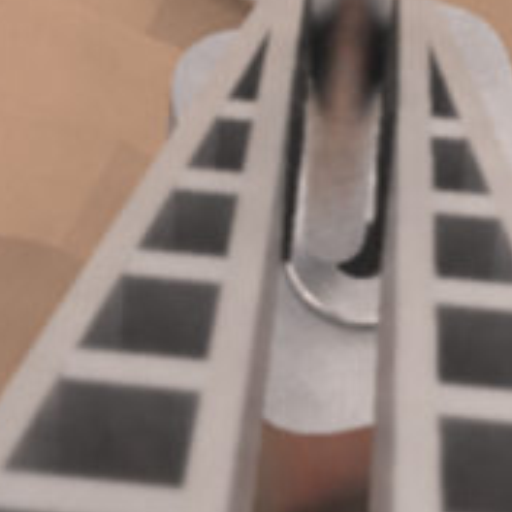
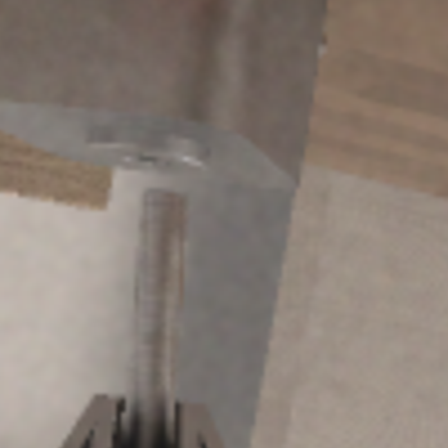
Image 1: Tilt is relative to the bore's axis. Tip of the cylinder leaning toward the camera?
No
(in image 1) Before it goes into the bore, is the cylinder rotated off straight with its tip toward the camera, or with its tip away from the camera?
It's rotated with its tip away from the camera.
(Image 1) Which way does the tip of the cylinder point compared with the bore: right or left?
Right
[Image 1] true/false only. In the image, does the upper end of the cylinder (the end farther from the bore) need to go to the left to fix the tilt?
false
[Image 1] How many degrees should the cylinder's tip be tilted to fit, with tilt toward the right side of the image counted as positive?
-5°
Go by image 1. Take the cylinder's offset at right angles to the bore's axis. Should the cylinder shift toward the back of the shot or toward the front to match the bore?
Toward the back
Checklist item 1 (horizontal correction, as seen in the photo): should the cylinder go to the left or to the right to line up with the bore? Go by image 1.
Right
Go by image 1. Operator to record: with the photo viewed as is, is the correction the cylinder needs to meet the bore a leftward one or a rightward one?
Rightward
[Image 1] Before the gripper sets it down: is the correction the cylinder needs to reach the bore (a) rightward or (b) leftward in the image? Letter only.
a
